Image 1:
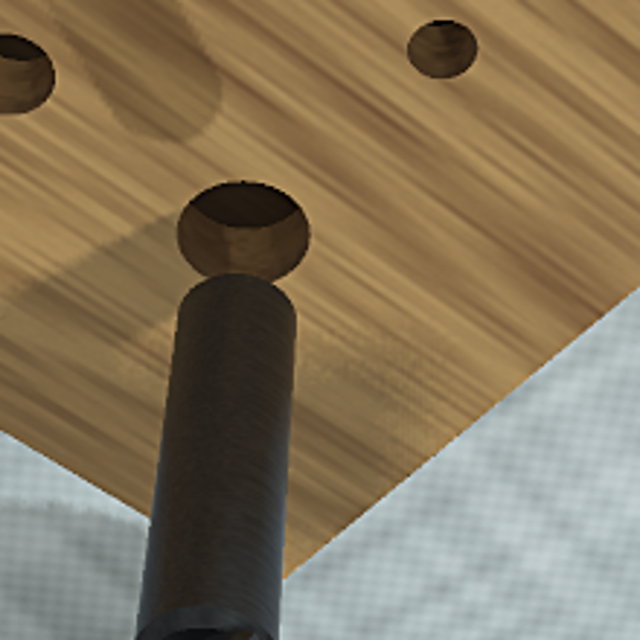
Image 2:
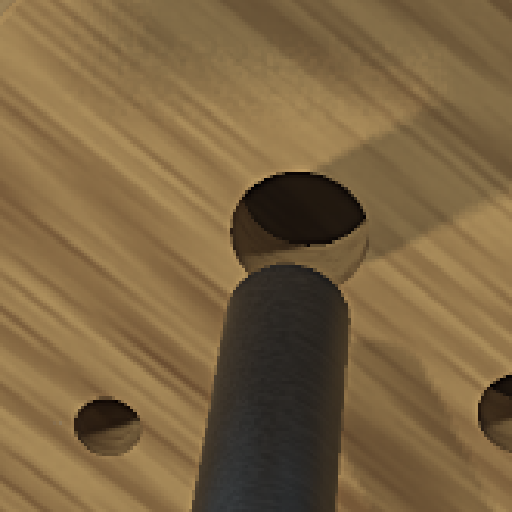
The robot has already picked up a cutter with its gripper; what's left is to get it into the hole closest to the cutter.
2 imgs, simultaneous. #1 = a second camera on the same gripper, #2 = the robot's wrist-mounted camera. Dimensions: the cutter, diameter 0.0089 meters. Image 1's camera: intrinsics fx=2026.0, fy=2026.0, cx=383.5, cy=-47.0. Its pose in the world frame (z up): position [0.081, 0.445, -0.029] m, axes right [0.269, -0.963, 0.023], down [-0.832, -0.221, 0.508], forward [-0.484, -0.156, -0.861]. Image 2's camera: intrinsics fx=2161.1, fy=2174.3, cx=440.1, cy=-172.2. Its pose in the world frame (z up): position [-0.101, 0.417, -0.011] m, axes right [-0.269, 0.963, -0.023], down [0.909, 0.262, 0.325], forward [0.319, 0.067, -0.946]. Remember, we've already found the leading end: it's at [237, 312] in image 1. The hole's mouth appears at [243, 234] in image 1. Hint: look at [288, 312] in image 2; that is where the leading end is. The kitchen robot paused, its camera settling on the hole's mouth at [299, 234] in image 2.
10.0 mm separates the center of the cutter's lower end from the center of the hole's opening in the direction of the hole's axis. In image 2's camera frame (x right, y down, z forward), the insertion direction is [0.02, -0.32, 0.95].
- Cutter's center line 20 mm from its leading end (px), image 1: [219, 510]
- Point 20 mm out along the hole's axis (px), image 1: [232, 412]
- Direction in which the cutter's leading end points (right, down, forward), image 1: [0.00, -0.50, 0.86]
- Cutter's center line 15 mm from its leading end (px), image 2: [273, 436]
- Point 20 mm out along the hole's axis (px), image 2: [274, 383]
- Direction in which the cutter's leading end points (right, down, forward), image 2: [0.00, -0.33, 0.94]
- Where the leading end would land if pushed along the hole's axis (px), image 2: [300, 241]
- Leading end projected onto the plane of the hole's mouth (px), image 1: [242, 228]

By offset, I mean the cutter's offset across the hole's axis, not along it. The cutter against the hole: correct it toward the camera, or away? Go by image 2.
toward the camera

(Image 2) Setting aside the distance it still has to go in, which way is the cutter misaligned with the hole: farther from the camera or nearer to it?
Farther

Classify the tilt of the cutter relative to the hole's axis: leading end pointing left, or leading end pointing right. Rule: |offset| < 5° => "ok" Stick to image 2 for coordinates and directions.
ok

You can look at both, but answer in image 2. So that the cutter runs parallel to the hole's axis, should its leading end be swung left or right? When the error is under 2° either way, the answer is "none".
none

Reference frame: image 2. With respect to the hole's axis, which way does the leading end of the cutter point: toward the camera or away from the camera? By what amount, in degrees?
0°

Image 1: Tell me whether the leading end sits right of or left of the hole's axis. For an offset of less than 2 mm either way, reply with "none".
none
